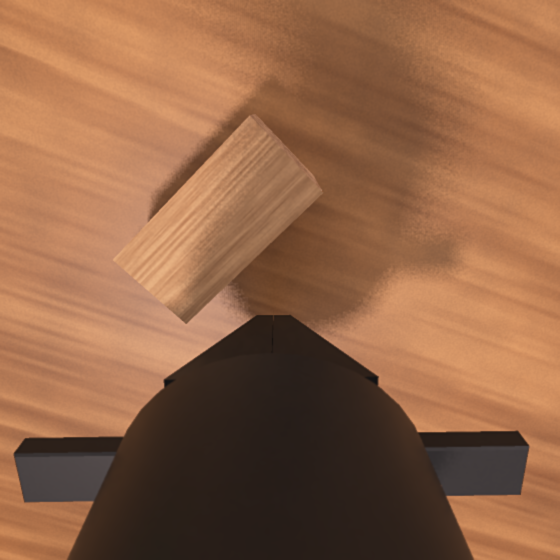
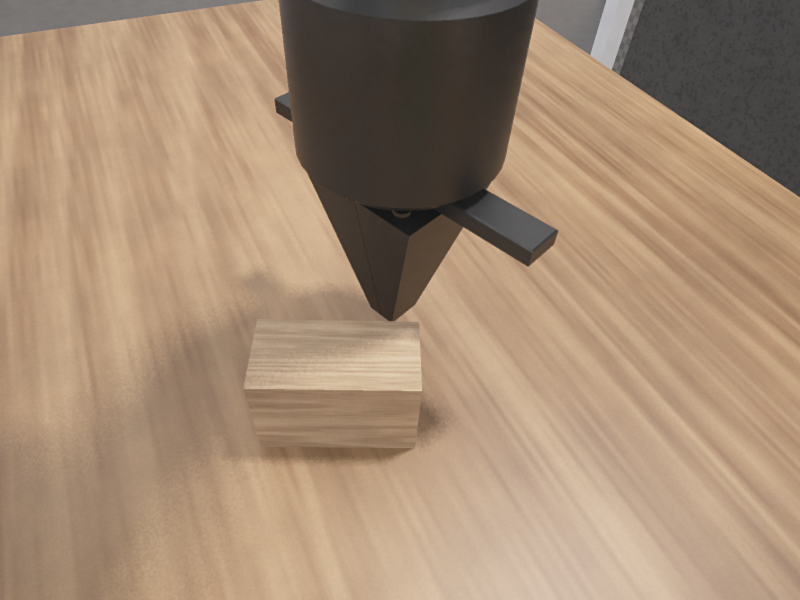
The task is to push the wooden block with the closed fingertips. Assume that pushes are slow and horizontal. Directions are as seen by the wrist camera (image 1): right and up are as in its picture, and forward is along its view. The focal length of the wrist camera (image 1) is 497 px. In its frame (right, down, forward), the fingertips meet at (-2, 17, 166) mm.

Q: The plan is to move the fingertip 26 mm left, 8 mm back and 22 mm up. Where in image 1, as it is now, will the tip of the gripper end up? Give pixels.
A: (192, 264)

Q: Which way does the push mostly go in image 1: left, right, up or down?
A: left

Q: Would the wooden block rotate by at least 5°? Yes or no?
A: Yes
